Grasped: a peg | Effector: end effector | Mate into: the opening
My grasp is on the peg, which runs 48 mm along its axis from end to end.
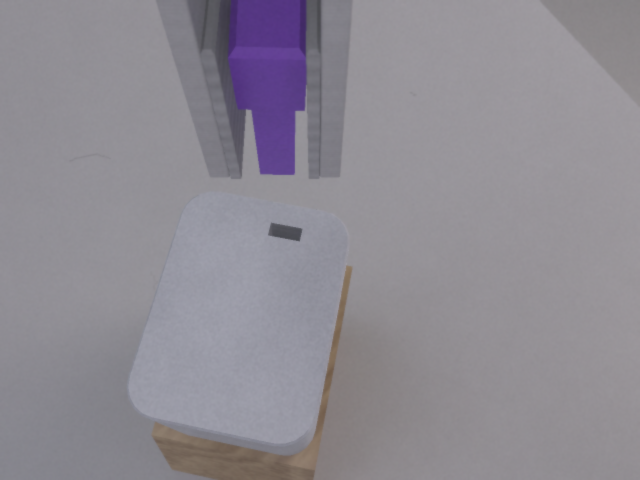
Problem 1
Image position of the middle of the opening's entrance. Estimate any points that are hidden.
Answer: x=285, y=231

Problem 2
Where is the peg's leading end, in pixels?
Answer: x=277, y=169

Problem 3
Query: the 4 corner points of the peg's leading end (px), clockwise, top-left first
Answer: x=260, y=162, x=294, y=163, x=294, y=175, x=260, y=174

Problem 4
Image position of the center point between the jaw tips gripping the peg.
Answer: x=277, y=124

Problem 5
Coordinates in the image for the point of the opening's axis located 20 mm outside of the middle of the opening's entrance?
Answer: x=281, y=194

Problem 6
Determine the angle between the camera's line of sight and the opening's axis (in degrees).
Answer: 23 degrees

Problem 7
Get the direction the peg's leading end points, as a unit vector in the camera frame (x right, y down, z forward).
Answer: [-0.04, 0.29, 0.96]

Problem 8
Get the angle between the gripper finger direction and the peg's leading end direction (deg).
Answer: 10 degrees

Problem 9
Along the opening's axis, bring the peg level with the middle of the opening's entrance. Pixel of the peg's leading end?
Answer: x=282, y=224

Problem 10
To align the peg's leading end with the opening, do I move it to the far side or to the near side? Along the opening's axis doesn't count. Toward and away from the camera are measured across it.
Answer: near side

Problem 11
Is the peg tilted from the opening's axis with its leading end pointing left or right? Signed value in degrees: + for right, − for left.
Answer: -1

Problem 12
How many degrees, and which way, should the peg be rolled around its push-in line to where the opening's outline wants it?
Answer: 11° clockwise.

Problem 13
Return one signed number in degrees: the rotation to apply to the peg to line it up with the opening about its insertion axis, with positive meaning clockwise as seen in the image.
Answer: 11

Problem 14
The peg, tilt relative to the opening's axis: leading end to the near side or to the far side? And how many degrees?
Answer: far side, 7 degrees

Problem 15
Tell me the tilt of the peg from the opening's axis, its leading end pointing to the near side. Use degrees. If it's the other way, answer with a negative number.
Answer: -7
